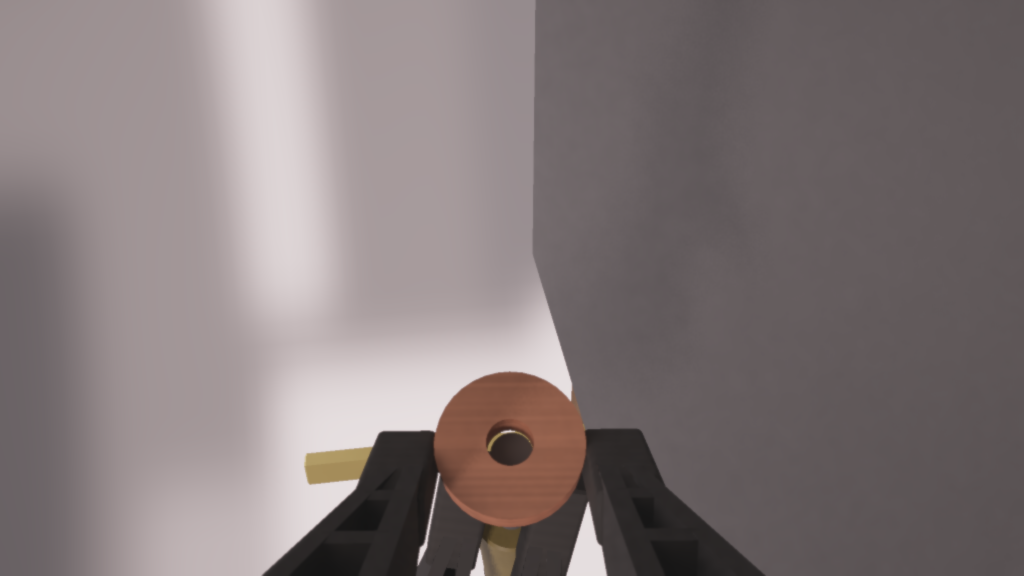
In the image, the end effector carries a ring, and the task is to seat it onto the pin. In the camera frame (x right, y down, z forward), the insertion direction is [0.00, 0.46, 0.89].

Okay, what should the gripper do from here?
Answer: It's lined up and straight, so guide it straight on.

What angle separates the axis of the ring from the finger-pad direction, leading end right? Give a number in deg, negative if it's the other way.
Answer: 0
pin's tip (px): (511, 453)
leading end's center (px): (510, 453)
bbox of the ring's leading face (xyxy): [437, 385, 582, 526]
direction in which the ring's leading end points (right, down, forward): [0.01, 0.46, 0.89]
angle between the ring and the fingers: 39°
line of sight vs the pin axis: 16°

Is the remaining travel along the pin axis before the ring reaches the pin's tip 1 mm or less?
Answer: yes
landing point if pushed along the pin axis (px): (510, 453)
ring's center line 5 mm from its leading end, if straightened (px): (510, 443)
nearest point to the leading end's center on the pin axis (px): (511, 453)
